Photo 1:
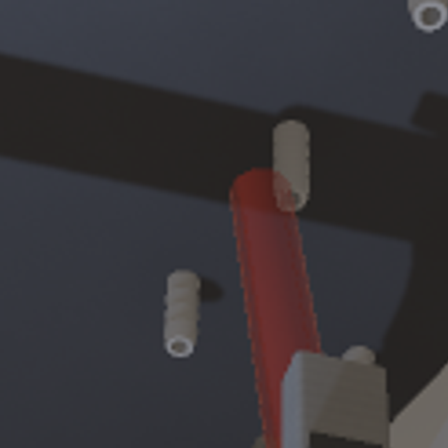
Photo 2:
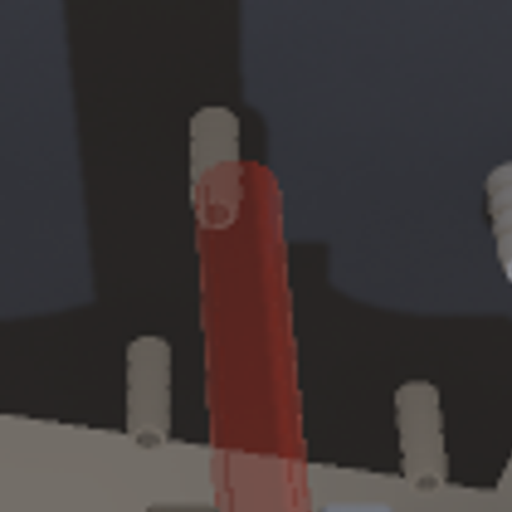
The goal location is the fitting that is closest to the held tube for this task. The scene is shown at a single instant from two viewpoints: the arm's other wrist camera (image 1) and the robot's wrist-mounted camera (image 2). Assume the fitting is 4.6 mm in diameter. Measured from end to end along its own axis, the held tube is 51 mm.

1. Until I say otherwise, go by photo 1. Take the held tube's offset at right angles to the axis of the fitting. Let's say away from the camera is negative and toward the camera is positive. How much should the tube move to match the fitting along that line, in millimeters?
-3.0 mm
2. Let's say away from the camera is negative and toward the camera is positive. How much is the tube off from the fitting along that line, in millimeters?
+3.0 mm
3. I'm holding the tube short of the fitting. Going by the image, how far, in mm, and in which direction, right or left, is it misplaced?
3.8 mm, left
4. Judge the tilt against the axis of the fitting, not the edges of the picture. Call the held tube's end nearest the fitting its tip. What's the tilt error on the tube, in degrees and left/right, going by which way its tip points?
6° left
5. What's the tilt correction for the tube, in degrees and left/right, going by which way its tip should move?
6° right
